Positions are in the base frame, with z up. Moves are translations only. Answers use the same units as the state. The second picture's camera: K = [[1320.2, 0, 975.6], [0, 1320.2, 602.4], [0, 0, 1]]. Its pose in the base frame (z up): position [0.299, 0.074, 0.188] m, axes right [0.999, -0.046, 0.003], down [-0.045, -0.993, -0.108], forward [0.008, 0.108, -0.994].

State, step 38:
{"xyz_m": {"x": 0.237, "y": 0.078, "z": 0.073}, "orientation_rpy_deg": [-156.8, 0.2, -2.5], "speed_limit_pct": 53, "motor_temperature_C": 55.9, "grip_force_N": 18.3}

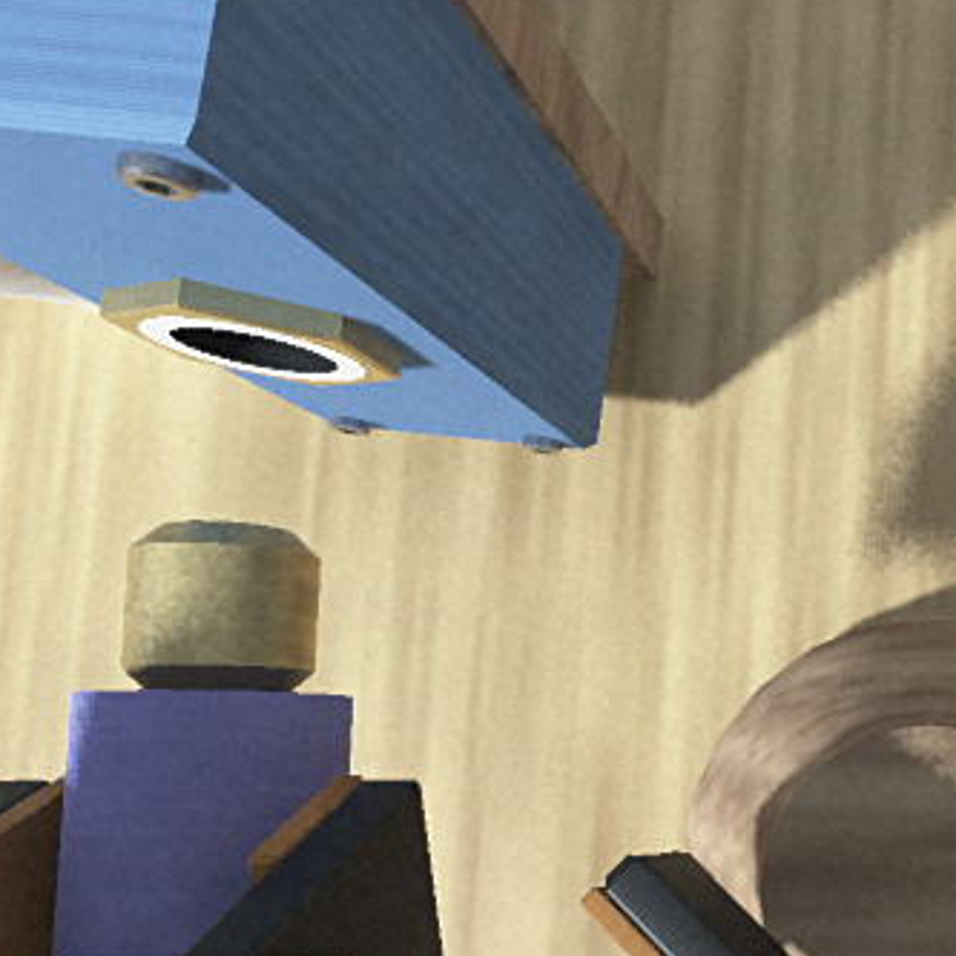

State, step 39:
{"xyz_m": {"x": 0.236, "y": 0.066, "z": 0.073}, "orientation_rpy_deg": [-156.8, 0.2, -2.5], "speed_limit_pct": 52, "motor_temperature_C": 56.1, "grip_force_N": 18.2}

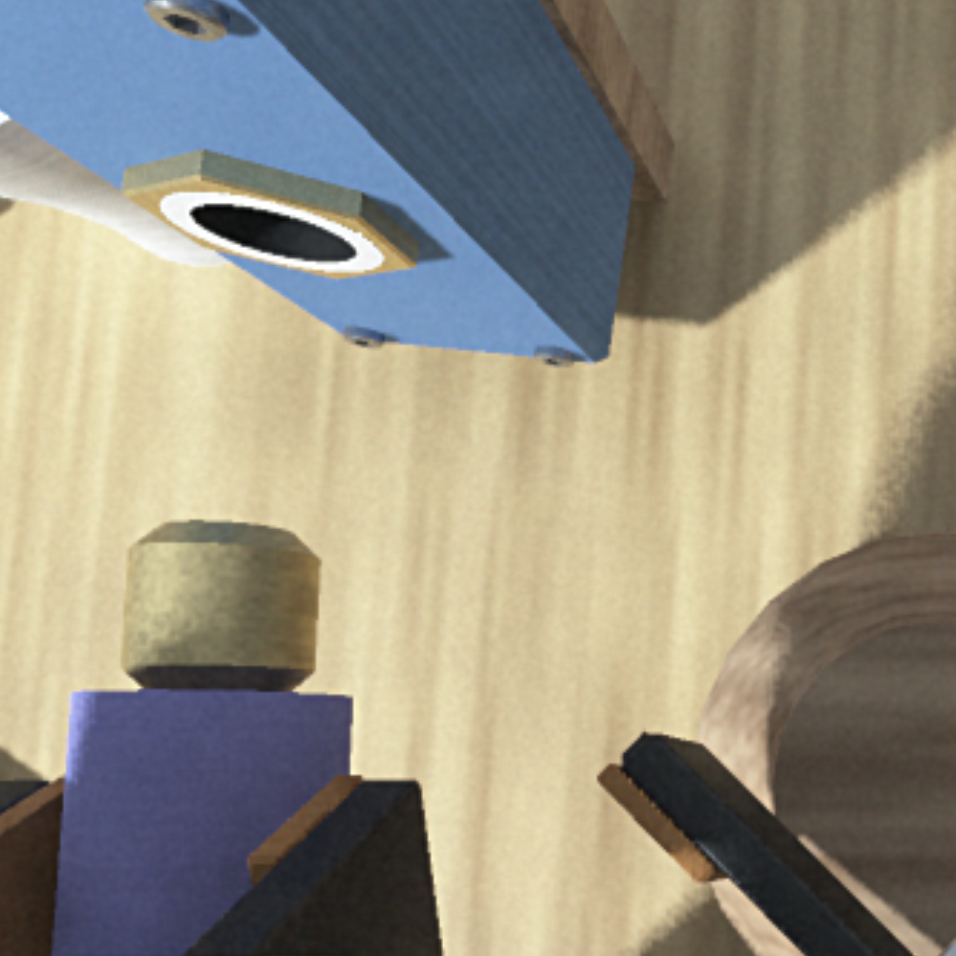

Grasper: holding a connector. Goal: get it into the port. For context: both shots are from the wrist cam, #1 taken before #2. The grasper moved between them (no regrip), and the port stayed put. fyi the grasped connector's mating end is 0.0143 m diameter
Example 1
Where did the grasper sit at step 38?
{"x": 0.237, "y": 0.078, "z": 0.073}
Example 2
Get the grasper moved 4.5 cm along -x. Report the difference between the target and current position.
{"x": -0.045, "y": 0.000, "z": 0.000}
